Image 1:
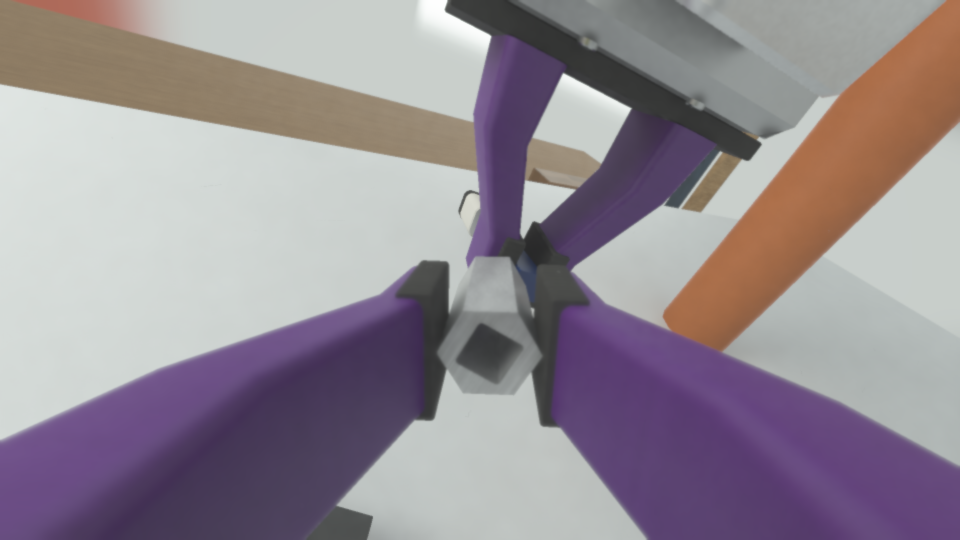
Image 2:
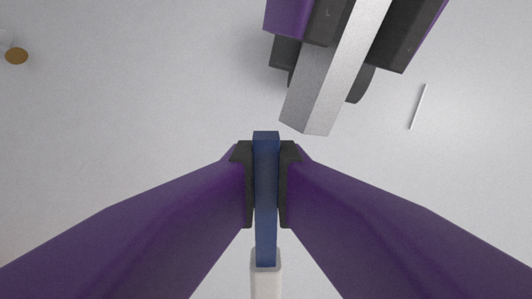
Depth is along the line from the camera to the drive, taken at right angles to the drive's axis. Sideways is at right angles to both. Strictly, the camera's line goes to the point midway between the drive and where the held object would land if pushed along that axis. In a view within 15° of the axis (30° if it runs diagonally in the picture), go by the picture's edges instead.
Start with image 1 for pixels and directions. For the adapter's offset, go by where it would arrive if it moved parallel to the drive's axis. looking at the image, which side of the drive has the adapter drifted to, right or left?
left
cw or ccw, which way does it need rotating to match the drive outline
ccw
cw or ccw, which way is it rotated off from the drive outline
cw
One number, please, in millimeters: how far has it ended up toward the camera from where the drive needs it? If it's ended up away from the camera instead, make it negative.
+9.2 mm
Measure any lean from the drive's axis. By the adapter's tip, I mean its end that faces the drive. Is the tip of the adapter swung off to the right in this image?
Yes.
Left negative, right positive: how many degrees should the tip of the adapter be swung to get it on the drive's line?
-7°
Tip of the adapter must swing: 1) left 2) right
1
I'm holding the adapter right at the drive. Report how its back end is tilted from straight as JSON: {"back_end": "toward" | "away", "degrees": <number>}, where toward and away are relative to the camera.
{"back_end": "toward", "degrees": 15}
